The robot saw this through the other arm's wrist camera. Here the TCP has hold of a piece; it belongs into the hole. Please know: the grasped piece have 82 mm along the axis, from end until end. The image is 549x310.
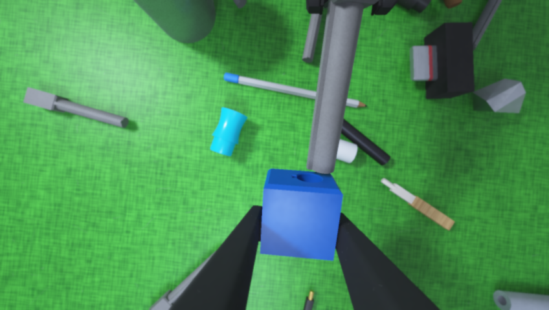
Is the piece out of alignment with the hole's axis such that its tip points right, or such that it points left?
Left
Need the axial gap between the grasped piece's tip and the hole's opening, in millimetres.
2.6 mm
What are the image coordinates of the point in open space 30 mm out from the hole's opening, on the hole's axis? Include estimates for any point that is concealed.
(317, 98)
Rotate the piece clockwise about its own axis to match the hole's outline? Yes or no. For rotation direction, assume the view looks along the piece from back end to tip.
Yes
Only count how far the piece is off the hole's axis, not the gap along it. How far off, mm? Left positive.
-4.5 mm
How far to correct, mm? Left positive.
4.5 mm
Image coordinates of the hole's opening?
(309, 177)
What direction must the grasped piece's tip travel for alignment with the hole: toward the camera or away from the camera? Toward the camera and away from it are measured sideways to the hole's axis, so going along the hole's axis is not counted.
Toward
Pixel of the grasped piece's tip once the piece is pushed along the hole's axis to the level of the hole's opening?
(321, 174)
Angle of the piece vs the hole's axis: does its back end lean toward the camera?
Yes
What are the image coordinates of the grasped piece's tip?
(322, 168)
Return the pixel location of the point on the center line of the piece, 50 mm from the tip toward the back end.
(344, 29)
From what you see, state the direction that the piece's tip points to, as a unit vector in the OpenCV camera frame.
[-0.07, 0.94, 0.35]
